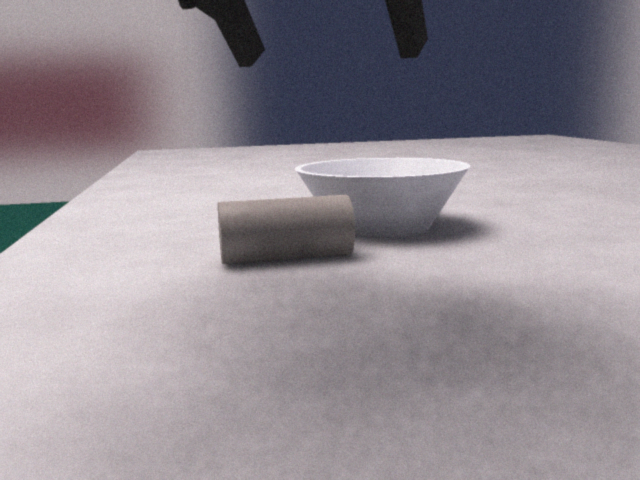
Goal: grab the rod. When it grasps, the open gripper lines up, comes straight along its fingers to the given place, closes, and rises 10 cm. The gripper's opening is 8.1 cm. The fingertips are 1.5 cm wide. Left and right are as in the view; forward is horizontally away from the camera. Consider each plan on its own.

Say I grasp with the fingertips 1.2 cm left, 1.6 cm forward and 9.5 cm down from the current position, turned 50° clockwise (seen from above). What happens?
It's held firmly, and lifts cleanly.

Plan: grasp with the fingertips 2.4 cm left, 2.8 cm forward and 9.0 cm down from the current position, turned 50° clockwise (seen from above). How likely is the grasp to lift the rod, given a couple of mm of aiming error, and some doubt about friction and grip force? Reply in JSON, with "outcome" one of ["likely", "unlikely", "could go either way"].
{"outcome": "likely"}

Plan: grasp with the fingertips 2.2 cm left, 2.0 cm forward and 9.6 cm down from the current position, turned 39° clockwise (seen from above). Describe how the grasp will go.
It's held firmly, and lifts cleanly.

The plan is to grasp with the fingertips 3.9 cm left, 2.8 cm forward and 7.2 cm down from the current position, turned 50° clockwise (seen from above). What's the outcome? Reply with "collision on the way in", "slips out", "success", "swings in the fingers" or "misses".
slips out

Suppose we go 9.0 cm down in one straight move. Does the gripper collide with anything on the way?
Yes

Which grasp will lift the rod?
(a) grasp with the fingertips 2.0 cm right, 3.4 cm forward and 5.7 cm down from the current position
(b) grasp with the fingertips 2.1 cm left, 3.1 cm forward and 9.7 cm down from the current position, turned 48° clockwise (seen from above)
(b)

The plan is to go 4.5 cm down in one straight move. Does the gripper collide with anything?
No.

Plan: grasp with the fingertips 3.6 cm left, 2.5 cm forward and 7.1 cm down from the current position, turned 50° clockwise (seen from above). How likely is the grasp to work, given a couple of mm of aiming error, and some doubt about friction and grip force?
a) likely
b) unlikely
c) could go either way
b

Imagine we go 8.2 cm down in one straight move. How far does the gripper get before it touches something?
About 7.2 cm

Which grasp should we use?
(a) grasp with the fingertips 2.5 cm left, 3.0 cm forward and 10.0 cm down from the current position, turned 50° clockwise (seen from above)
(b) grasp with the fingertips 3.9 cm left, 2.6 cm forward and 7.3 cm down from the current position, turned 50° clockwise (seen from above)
(a)

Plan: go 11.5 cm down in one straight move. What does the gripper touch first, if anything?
The rod
